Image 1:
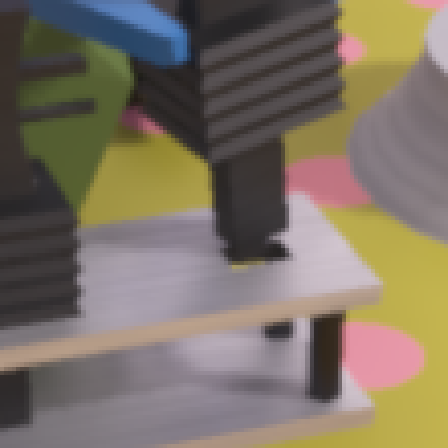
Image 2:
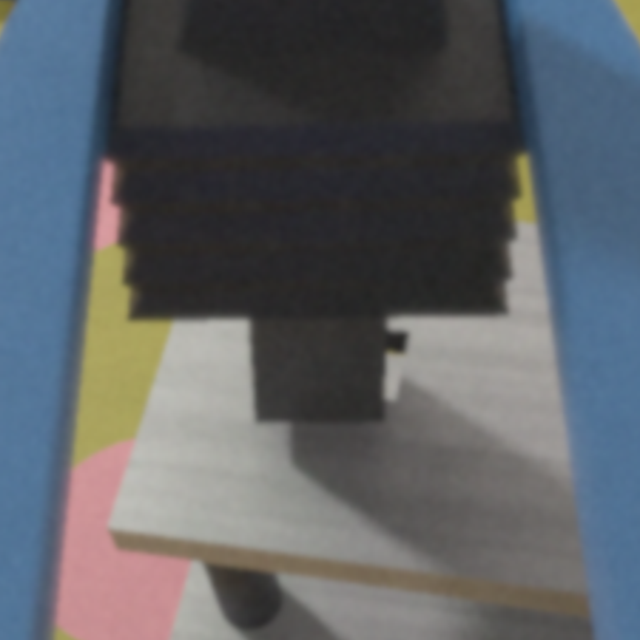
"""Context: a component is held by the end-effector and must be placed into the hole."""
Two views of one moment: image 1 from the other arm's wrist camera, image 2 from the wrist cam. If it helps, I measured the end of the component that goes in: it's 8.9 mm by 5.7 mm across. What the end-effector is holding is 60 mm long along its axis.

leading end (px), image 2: [319, 390]
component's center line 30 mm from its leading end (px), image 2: [313, 85]
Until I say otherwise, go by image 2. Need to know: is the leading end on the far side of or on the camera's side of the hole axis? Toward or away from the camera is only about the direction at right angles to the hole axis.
camera's side
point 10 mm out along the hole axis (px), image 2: [322, 274]
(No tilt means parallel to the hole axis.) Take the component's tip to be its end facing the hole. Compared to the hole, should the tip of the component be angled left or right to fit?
Right.
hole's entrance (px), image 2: [340, 358]
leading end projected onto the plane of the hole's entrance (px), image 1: [252, 241]
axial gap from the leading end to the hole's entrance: 1.2 mm
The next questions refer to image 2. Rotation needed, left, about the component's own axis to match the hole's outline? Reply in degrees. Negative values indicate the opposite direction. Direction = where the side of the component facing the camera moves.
13
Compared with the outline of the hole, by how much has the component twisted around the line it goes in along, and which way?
Anticlockwise, 13°.
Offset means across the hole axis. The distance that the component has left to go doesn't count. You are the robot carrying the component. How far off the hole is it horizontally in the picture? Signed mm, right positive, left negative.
-2.0 mm
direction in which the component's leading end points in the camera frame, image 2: [0.03, 0.72, 0.69]
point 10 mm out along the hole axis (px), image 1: [258, 188]
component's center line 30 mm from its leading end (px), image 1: [236, 39]
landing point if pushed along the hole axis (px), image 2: [321, 400]
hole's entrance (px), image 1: [256, 253]
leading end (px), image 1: [252, 233]
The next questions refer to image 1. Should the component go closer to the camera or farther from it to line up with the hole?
Closer
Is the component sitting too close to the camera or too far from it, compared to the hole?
Too far
